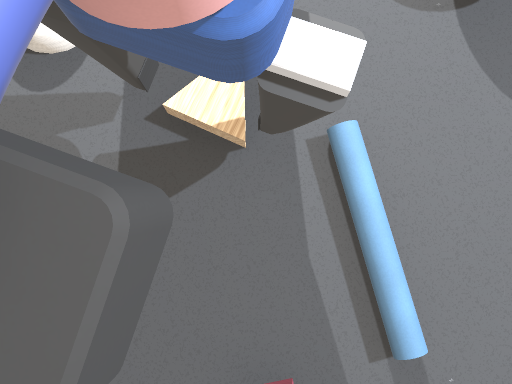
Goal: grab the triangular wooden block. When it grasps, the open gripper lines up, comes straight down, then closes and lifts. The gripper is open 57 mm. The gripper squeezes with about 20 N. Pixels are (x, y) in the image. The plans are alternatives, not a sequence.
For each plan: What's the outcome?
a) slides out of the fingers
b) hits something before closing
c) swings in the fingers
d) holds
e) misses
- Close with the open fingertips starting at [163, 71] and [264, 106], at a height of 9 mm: d
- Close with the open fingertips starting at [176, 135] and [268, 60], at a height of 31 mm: e
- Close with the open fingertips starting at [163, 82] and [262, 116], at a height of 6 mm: d
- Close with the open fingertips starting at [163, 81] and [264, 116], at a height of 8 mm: d
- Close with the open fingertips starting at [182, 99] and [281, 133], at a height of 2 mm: b
